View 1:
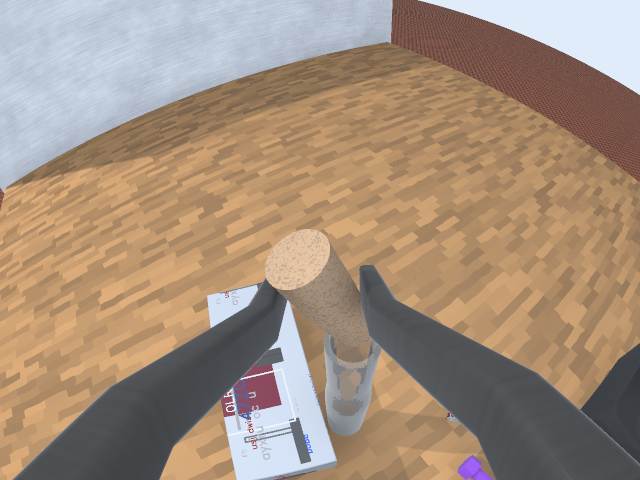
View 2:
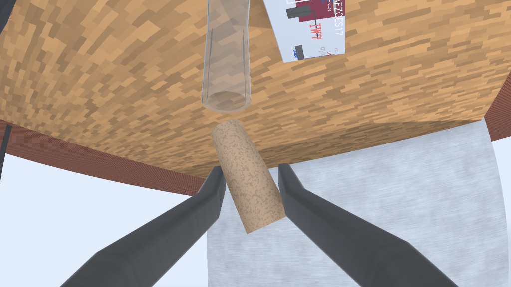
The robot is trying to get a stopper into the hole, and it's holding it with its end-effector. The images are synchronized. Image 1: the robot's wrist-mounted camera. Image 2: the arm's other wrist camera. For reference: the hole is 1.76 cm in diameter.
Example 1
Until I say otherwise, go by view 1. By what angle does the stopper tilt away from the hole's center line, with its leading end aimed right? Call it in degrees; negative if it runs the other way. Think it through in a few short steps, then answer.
Leading end at (355, 328)
30 mm back along its center line: (318, 285)
If it were straight, that would be at (359, 278)
The difference has a component of 40.3 px left
At about 3.67 px/mm, that's 40.3 / 3.67 = 11.0 mm
Its rear end leans asin(11.0 / 30) = 22° that way, so its leading end points right
Answer: +22

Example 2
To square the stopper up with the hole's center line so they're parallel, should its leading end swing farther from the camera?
no

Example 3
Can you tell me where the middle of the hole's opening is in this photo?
(353, 341)

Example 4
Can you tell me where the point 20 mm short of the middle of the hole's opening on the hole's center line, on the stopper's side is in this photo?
(355, 316)

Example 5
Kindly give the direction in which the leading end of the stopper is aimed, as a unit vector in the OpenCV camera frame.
[0.41, 0.59, 0.69]

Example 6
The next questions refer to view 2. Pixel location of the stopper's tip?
(225, 128)

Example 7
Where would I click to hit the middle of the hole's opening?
(226, 101)

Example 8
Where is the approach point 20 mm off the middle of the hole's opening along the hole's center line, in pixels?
(226, 143)

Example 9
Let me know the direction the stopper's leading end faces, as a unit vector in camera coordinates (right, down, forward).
[-0.40, -0.86, 0.32]

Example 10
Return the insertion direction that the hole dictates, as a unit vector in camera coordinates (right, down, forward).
[-0.03, -0.94, 0.34]

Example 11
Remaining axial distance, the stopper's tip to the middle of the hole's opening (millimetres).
13.7 mm

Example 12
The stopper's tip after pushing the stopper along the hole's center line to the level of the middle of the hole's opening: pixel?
(225, 100)

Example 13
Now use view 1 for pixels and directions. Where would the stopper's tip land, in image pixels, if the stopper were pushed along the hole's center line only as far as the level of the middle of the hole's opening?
(353, 344)

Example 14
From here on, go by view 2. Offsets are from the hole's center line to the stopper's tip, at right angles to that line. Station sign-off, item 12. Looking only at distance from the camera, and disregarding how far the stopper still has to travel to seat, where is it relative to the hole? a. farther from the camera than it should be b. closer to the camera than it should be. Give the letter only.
b

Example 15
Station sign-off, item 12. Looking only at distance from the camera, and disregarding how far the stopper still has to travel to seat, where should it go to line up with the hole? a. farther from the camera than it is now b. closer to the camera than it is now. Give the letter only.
a
